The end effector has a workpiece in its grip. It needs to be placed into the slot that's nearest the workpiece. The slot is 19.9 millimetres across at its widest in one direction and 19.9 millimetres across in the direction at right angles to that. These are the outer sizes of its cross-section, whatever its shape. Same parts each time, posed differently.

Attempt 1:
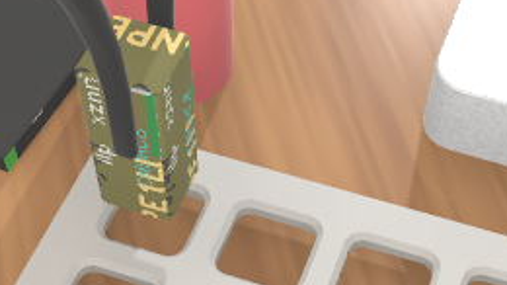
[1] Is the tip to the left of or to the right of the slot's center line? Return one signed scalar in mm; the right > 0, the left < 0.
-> 0.0
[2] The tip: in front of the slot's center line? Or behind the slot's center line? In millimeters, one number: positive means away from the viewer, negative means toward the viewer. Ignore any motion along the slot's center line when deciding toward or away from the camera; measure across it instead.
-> 0.0
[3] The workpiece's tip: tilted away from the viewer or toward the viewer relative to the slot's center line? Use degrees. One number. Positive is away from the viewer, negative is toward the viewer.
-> 0
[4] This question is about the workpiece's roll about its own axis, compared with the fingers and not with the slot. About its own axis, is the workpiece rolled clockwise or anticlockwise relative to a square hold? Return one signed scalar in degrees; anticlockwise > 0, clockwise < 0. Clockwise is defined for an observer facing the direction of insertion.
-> 0
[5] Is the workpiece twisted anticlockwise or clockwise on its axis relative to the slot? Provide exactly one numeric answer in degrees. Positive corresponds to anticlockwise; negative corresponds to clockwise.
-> 0
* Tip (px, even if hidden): (150, 183)

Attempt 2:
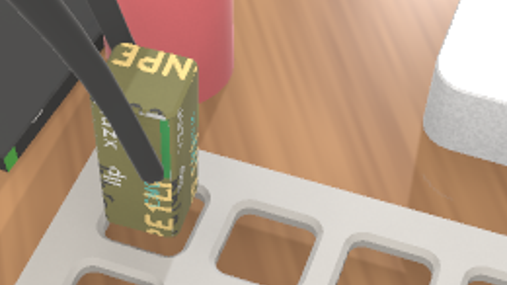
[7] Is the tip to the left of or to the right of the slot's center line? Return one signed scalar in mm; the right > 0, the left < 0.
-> -0.2
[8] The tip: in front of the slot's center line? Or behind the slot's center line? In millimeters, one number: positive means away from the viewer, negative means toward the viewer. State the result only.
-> 0.4
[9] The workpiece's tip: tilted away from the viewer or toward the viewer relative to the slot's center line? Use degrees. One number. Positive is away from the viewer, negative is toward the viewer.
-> 0
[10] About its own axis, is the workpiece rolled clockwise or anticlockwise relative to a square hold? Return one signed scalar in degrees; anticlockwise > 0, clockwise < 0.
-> -20
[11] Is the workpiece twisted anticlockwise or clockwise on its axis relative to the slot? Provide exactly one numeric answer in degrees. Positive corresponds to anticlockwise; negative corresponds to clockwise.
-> 4
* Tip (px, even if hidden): (152, 203)

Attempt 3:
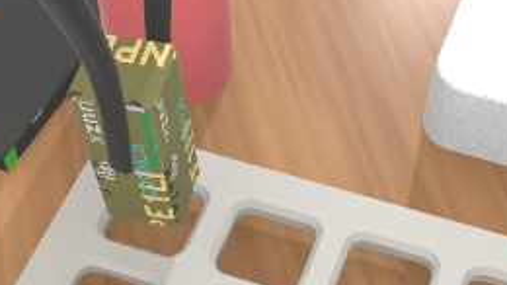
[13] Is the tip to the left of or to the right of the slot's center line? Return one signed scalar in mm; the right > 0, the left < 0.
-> 0.7
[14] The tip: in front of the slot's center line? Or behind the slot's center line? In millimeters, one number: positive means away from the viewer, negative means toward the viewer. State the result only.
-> 0.0
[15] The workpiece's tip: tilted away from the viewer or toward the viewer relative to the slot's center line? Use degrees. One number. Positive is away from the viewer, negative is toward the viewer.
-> 1
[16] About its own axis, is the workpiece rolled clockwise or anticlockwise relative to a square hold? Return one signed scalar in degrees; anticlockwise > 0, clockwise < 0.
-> 5
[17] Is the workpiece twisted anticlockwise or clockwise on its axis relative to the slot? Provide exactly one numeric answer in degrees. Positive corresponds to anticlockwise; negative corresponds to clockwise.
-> 5
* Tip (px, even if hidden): (154, 192)

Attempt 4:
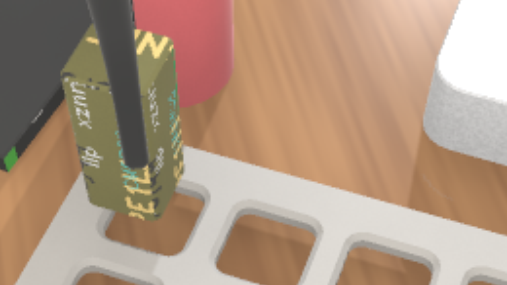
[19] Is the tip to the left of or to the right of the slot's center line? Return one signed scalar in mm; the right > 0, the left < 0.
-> -3.0
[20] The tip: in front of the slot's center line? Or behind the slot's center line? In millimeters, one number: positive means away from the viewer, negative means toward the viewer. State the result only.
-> 1.9
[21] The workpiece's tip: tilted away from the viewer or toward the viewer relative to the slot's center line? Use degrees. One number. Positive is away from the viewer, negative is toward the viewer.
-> 0
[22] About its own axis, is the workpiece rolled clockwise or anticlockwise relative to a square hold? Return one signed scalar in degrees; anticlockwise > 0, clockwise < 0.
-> -26
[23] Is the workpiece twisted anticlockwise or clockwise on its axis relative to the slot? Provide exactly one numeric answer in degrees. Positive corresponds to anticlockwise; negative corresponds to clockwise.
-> 1
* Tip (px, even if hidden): (137, 186)

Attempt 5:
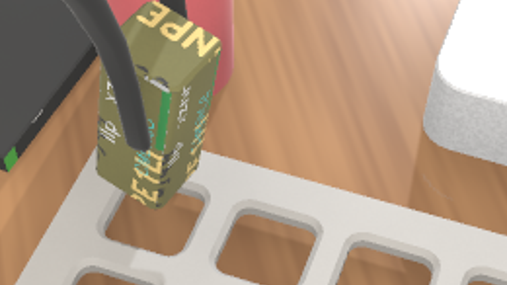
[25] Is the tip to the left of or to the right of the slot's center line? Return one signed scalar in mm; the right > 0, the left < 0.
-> -0.2
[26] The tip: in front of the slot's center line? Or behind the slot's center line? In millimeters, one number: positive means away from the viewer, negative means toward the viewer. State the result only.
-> 2.4
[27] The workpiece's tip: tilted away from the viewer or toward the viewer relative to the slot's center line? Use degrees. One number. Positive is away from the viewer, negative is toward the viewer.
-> 4
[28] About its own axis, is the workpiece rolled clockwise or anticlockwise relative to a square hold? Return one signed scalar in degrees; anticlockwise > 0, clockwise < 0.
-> -13
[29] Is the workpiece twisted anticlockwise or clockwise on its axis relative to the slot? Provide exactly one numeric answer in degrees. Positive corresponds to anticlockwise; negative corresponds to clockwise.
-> -12
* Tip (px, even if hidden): (147, 168)

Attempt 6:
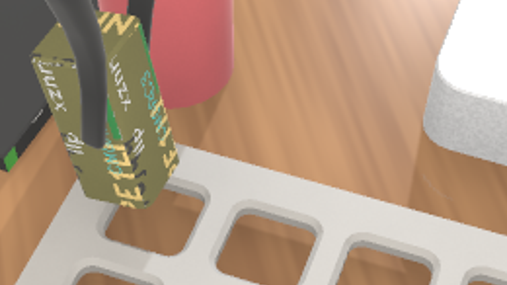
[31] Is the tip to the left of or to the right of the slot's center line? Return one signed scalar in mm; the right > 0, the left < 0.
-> -3.8
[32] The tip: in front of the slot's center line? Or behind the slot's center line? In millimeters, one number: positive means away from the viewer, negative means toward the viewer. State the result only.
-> 4.6
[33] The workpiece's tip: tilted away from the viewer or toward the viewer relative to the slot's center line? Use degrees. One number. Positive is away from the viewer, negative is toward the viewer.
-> -8
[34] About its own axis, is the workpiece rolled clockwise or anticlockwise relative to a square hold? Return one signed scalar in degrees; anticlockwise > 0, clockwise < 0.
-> -2
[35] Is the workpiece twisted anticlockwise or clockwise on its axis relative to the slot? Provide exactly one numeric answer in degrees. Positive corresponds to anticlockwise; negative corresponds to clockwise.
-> -3
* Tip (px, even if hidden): (132, 179)

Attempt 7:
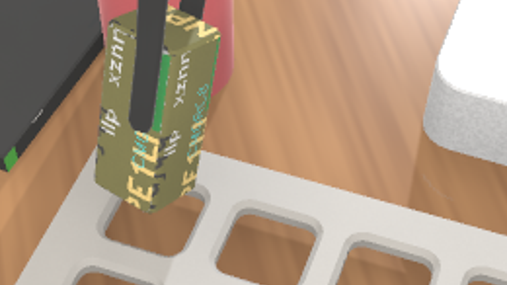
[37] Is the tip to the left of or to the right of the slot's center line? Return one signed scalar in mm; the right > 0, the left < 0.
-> -1.3
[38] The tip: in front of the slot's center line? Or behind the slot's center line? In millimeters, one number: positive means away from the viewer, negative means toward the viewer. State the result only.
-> 2.3
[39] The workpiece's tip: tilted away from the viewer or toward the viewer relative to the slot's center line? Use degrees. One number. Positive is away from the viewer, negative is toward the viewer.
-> -15
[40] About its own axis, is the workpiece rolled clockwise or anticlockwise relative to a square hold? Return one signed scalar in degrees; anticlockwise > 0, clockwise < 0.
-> -16
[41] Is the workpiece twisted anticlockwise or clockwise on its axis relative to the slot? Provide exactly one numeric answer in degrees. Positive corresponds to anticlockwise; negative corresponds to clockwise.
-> -16
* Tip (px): (144, 185)
